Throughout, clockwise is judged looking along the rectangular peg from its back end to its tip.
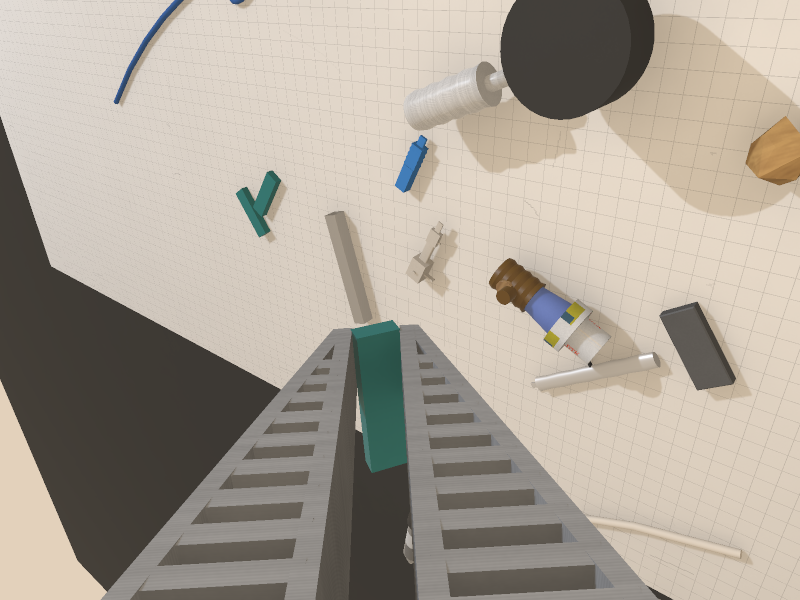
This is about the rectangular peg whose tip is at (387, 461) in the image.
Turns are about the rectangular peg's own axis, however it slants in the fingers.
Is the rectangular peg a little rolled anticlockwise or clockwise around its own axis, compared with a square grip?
anticlockwise
